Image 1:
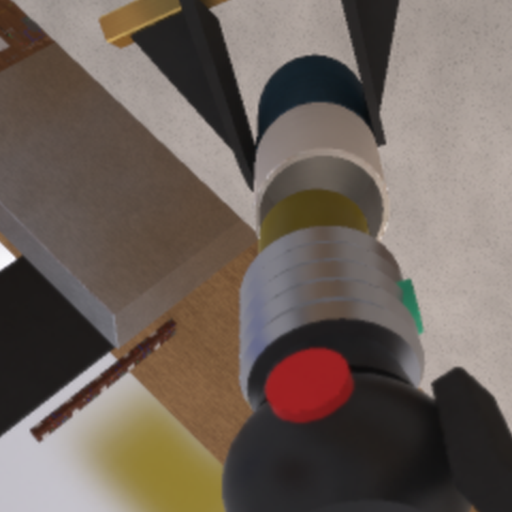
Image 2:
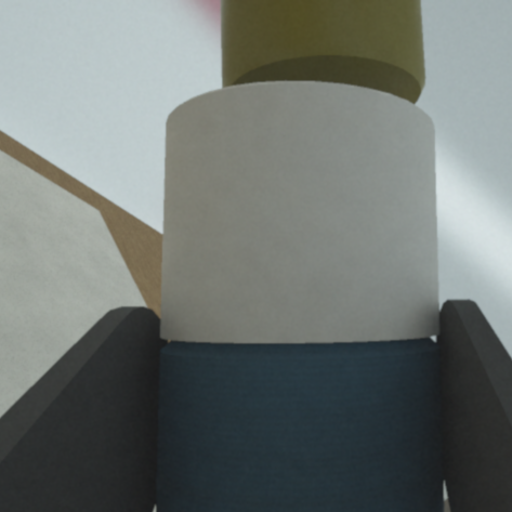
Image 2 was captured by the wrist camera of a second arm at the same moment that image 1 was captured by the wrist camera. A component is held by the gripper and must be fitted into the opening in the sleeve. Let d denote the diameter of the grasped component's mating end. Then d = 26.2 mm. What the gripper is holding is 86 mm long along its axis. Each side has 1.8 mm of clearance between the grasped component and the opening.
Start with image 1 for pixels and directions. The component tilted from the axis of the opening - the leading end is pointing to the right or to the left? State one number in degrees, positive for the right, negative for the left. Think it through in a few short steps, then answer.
Leading end at x=313, y=238
50 mm back along its center line: x=333, y=385
If it were straight, that would be at x=323, y=385
The difference has a component of 10.0 px to the right
At about 5.37 px/mm, that's 10.0 / 5.37 = 1.9 mm
Its tail end leans asin(1.9 / 50) = 2° that way, so its leading end points to the left
Final answer: -2
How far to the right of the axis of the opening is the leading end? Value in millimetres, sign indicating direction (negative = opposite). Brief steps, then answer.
Leading end at x=313, y=238, opening at x=321, y=217
Gap along the axis ≈ 4.9 mm
Pushed straight in, it lands at x=312, y=227
Its miss has a component of 9.3 px to the left
Scale that way ≈ 4.16 px/mm
Offset = 9.3 / 4.16 = 2.2 mm
Final answer: -2.2
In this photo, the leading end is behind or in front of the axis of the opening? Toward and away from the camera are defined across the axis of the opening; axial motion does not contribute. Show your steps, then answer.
Image 1: leading end at x=313, y=238, opening at x=321, y=217
Image 2: leading end at x=324, y=99, opening at x=302, y=132
Let g be the gap along the axis, d the offset away from image 1's camera, and s the offset to the right in image 1
s ≈ -2.2 mm
In image 1 it looks 4.5 mm out along the axis: 0.5 g + 0.87 d + 0.01 s = 4.5
In image 2 it looks 4.2 mm out along the axis: 0.95 g - 0.29 d - 0.1 s = 4.2
Solving: g = 4.9 mm, d = 2.4 mm
Final answer: Behind
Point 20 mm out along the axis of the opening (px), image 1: x=325, y=265
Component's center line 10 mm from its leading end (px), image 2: x=321, y=27
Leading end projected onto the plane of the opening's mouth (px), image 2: x=325, y=136
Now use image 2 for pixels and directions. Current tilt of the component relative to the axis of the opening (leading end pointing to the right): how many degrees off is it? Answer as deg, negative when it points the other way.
2
